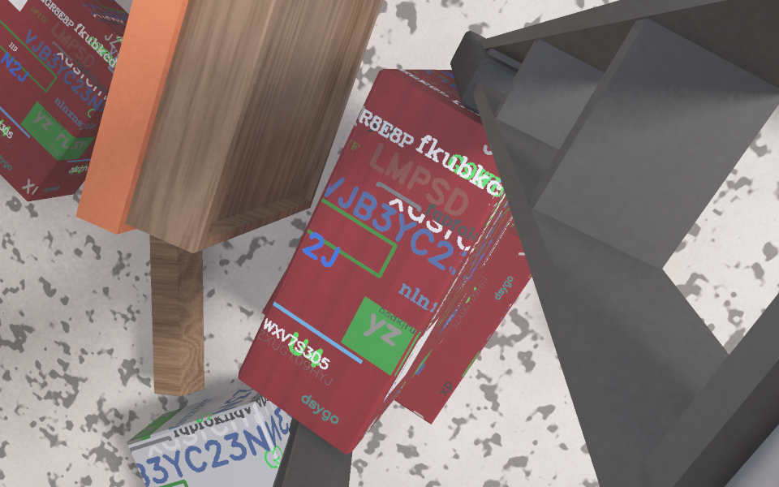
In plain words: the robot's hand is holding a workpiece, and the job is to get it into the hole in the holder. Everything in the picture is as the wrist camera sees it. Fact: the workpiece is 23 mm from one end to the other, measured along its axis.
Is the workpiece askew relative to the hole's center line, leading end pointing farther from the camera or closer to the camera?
farther

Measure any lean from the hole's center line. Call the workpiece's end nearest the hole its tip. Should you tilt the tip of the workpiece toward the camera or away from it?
toward
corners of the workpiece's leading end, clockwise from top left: (379, 70), (474, 71), (363, 283), (238, 372)
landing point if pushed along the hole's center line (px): (260, 160)

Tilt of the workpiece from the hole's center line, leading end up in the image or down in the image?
up
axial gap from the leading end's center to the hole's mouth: 22 mm

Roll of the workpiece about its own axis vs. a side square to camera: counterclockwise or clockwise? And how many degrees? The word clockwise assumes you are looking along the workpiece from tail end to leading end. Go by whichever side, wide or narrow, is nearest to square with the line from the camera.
counterclockwise, 20°
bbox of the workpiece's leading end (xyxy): [238, 70, 474, 372]
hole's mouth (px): (312, 84)
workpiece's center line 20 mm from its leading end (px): (462, 262)
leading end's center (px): (369, 205)
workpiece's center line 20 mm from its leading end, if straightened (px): (470, 246)

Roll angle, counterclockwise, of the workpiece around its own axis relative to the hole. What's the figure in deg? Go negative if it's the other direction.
7

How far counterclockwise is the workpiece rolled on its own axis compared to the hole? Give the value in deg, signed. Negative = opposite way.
7

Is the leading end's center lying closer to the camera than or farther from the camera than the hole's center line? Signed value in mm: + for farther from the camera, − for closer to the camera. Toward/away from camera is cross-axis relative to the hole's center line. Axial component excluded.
-13

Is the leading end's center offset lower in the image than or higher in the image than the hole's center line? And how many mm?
lower, 17 mm

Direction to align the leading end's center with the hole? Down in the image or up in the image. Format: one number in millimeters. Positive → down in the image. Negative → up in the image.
-17
